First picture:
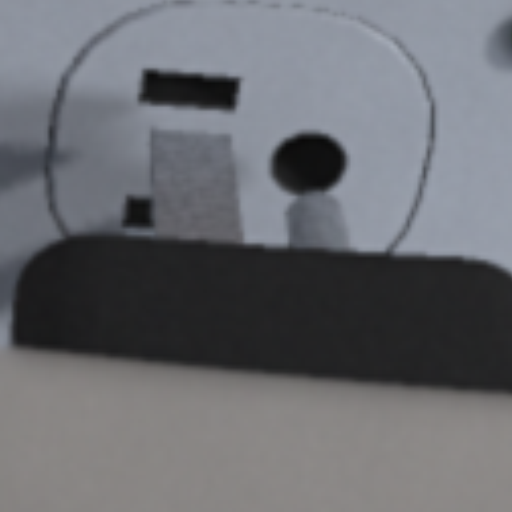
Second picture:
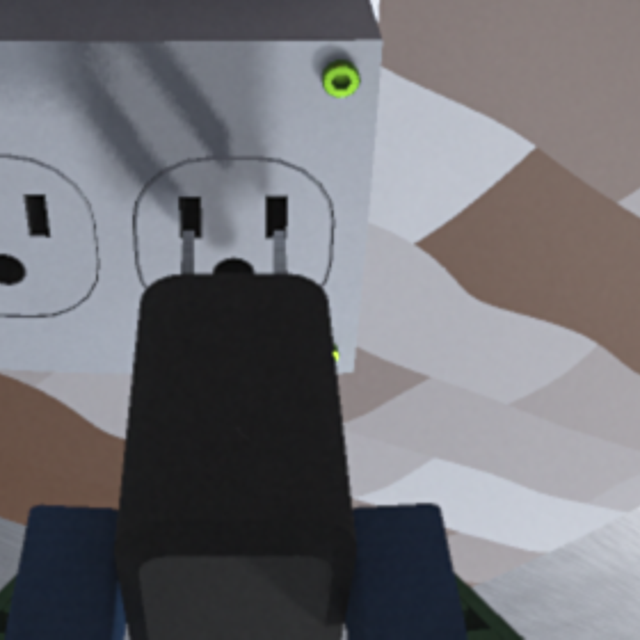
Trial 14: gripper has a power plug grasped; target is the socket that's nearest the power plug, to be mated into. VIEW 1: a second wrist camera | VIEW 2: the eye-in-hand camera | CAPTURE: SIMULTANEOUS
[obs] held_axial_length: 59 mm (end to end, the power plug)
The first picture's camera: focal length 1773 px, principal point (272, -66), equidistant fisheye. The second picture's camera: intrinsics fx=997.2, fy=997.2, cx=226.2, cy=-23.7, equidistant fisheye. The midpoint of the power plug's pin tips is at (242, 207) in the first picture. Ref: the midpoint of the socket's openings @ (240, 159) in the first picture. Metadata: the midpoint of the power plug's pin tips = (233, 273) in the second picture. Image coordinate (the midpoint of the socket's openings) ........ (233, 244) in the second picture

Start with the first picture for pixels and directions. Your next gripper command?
It's lined up and straight, so push it straight in.
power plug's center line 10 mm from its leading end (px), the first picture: (252, 282)
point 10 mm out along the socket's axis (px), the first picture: (248, 228)
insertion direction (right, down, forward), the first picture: [-0.08, -0.44, 0.89]
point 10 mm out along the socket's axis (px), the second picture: (233, 288)
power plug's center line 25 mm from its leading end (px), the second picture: (234, 401)
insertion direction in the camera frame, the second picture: [0.00, -0.40, 0.92]
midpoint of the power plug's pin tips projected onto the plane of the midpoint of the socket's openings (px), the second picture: (233, 243)
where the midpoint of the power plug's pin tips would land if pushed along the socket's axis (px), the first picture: (236, 158)
